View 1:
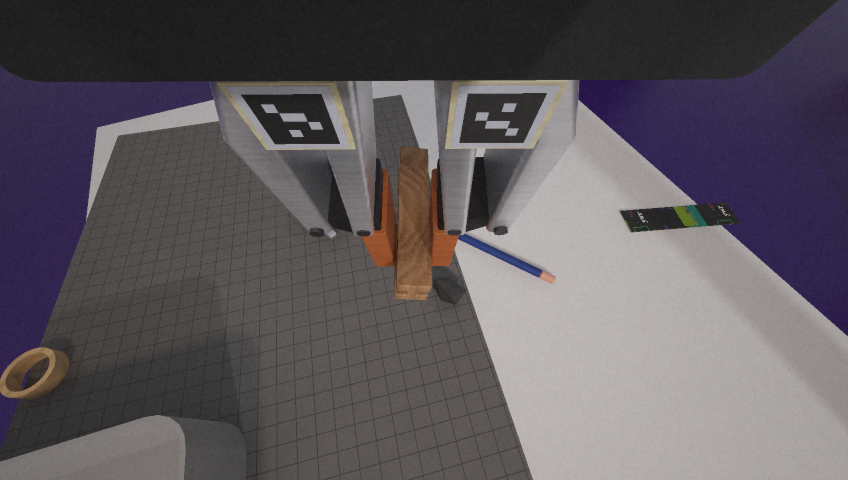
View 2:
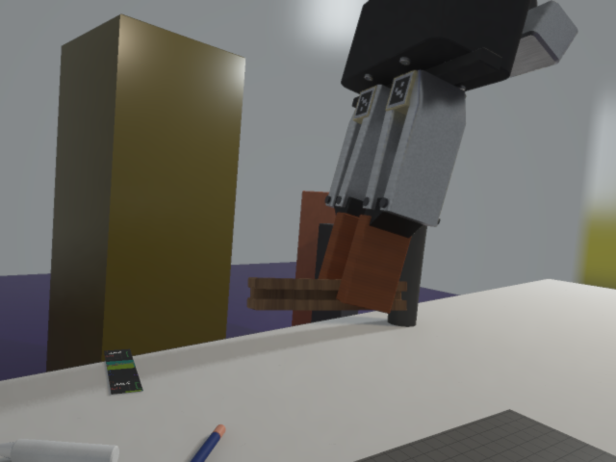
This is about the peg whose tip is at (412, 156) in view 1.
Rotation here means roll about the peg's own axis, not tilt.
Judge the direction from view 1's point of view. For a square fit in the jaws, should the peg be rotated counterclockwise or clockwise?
Counterclockwise
